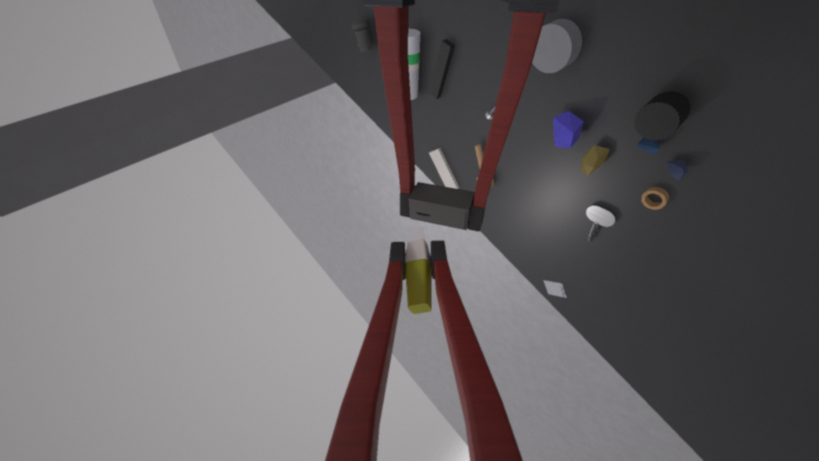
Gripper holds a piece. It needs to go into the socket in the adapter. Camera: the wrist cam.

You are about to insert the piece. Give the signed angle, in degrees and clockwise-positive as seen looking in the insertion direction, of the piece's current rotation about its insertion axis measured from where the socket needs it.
-17°
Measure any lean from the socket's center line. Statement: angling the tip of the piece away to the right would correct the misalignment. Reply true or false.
true
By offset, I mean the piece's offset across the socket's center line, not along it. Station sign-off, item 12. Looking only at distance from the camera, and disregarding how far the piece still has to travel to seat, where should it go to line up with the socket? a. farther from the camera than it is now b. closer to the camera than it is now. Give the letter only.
a
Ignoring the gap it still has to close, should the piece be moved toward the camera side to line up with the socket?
No
